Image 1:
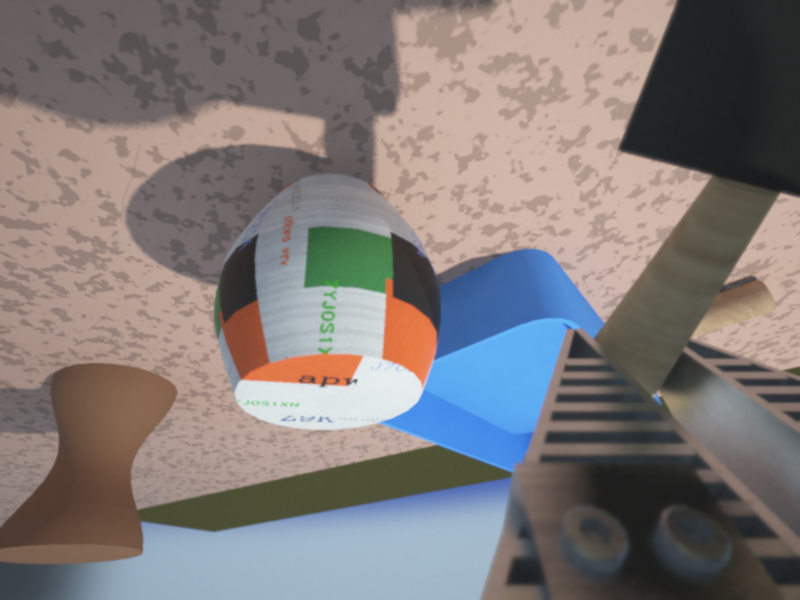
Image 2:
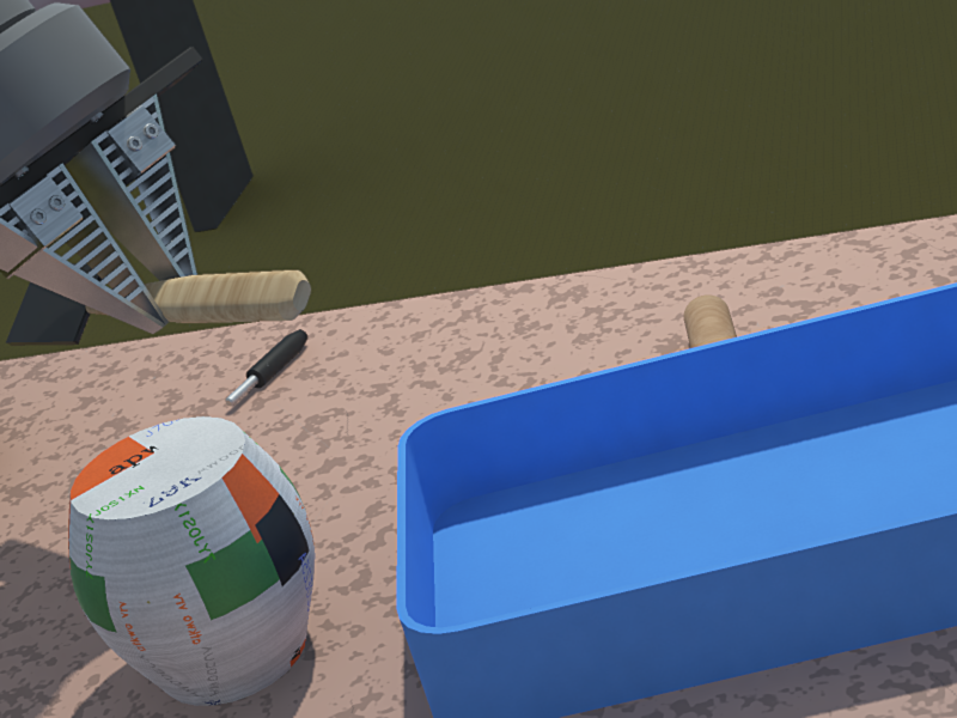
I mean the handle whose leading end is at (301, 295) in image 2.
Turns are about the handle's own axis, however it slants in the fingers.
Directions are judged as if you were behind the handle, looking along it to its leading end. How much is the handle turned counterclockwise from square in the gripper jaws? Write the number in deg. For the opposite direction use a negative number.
-30

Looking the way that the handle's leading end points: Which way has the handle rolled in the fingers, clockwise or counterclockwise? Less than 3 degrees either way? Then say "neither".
Clockwise
